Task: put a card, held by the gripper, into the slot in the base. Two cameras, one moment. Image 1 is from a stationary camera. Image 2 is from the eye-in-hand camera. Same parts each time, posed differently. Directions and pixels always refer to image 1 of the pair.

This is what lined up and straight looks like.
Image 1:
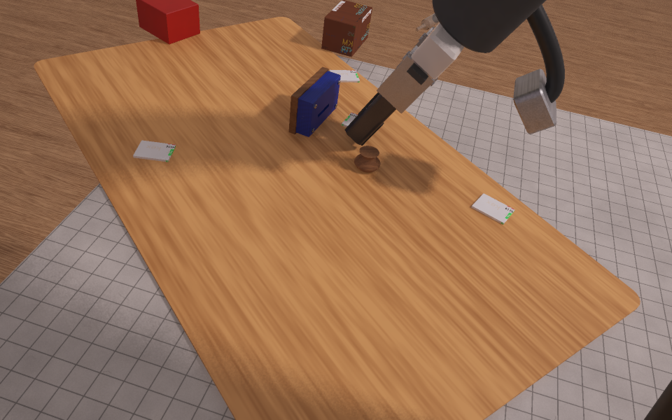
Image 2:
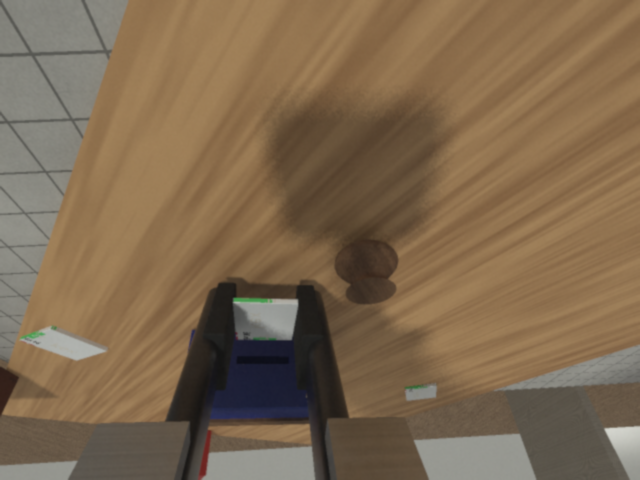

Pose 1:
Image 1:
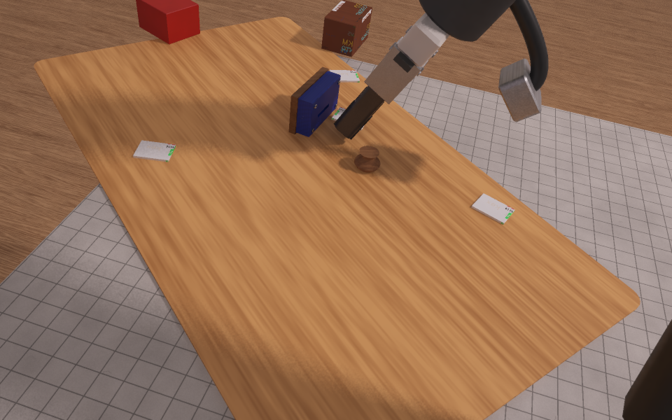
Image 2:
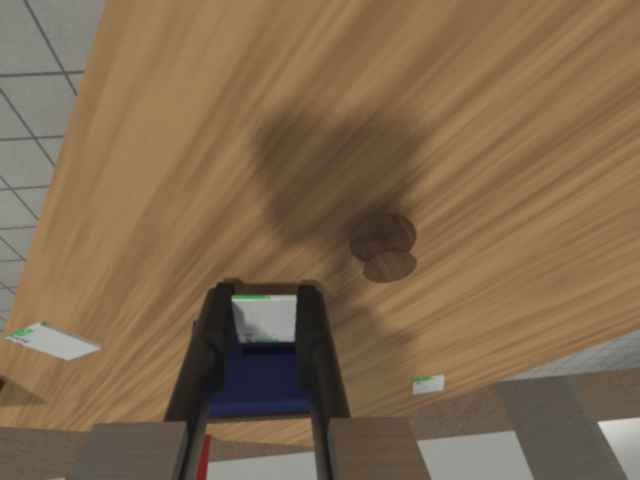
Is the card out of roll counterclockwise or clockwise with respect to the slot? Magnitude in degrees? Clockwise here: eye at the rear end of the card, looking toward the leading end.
2.1 degrees clockwise
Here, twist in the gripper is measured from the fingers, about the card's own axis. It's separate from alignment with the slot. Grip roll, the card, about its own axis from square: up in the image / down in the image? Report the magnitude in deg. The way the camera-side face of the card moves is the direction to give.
0.1 degrees up
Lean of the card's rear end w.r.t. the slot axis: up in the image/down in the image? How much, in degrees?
0.9 degrees down
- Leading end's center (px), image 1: (335, 113)

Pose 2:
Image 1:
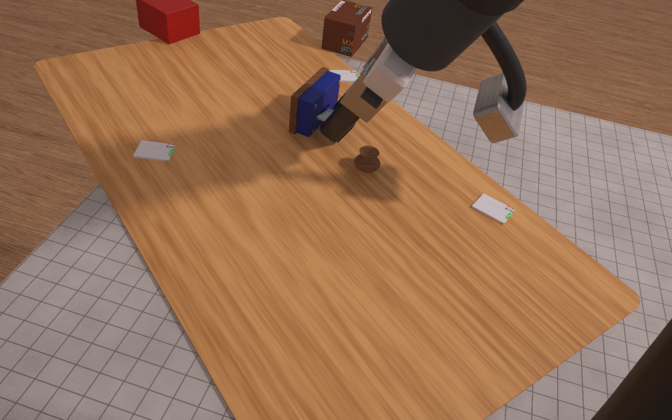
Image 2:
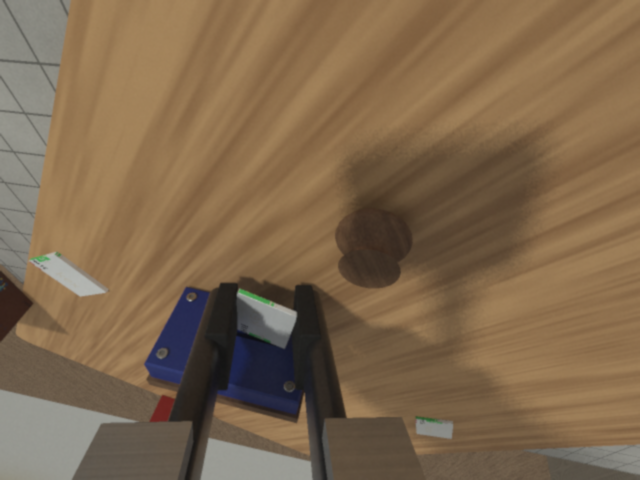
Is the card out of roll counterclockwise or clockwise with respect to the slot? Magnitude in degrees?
6.2 degrees clockwise
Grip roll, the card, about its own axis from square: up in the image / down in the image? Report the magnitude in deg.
20.8 degrees up
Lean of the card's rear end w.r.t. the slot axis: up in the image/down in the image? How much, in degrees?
1.9 degrees down
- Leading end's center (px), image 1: (322, 113)
